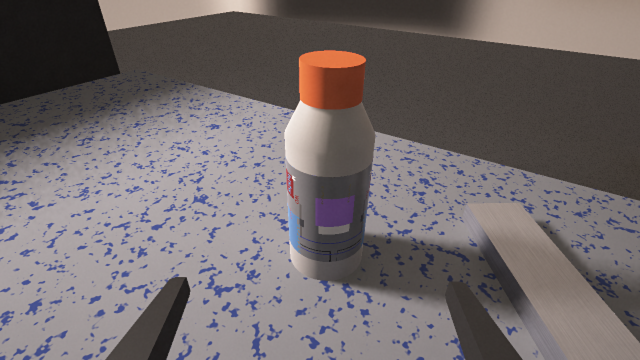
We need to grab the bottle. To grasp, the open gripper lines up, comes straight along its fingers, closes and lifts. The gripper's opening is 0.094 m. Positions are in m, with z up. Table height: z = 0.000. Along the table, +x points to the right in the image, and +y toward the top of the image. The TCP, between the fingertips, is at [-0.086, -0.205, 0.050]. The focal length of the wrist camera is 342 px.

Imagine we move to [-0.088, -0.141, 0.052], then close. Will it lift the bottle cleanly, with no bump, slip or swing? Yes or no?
Yes
